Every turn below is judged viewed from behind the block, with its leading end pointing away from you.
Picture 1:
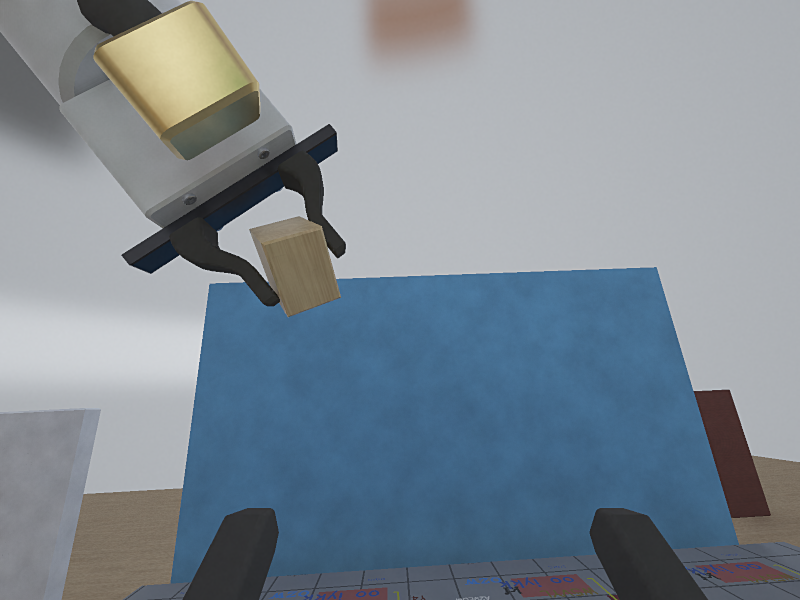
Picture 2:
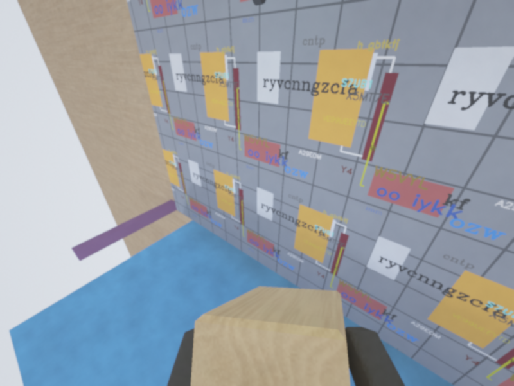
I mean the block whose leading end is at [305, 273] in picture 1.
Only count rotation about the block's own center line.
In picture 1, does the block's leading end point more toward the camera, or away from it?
Toward
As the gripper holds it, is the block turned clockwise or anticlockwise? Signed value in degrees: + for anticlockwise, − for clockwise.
19
